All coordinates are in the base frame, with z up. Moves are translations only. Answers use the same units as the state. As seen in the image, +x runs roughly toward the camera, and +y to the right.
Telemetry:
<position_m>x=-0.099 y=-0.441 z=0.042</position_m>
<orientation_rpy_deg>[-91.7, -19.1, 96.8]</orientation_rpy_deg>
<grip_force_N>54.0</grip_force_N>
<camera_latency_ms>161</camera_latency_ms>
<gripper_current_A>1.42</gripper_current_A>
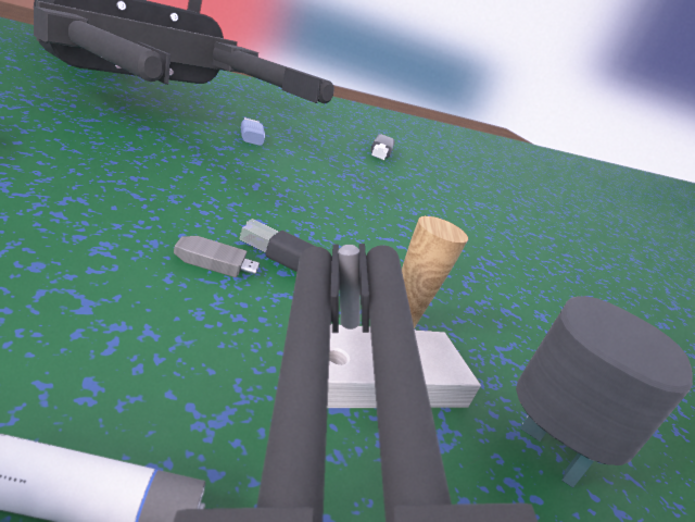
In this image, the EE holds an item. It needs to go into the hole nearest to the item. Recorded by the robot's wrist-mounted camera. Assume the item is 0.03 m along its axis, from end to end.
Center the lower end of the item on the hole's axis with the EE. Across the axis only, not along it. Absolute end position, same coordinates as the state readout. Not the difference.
x=-0.095 y=-0.442 z=0.042

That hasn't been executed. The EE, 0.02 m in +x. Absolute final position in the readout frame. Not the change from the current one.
x=-0.079 y=-0.441 z=0.042
